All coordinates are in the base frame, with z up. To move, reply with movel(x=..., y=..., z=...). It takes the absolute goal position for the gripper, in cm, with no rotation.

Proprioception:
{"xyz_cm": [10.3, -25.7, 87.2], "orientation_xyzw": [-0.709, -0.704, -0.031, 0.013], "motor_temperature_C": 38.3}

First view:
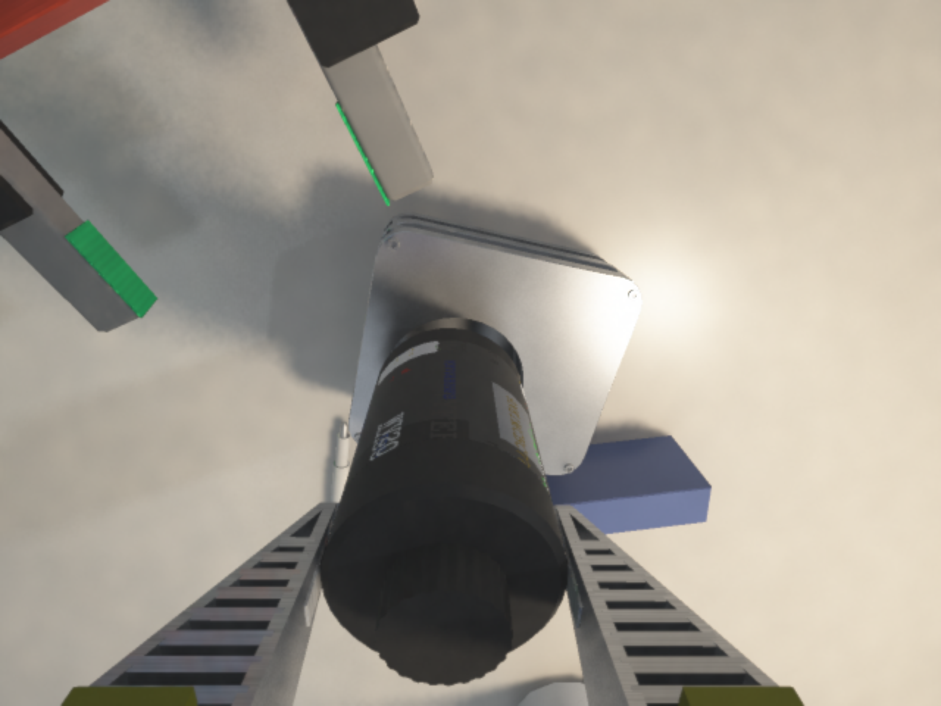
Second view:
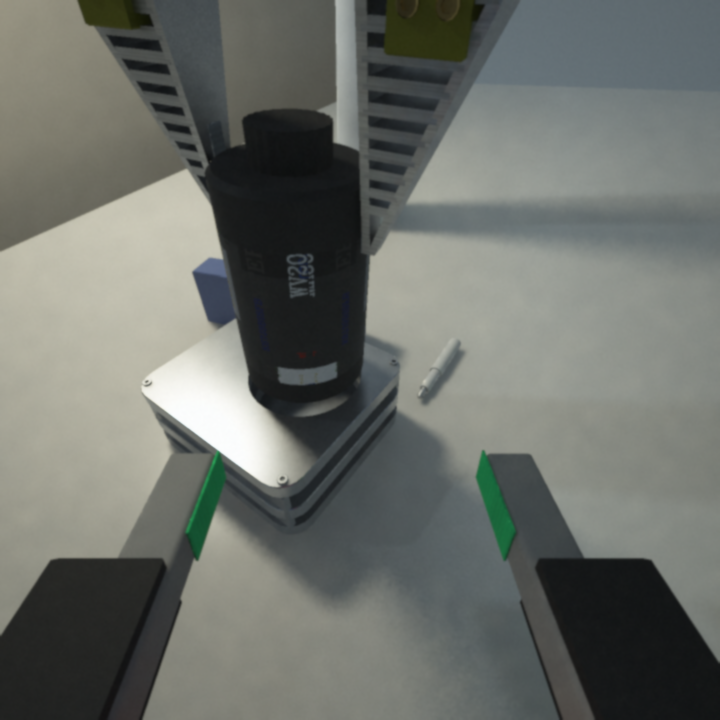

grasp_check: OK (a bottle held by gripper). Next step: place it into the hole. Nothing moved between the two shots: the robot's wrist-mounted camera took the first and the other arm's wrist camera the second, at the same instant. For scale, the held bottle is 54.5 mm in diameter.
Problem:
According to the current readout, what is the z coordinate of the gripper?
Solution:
87.2 cm
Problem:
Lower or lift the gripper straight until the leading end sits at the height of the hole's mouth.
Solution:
movel(x=10.3, y=-25.7, z=86.3)
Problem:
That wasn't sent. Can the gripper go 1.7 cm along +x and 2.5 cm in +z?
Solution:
movel(x=12.0, y=-25.7, z=89.7)
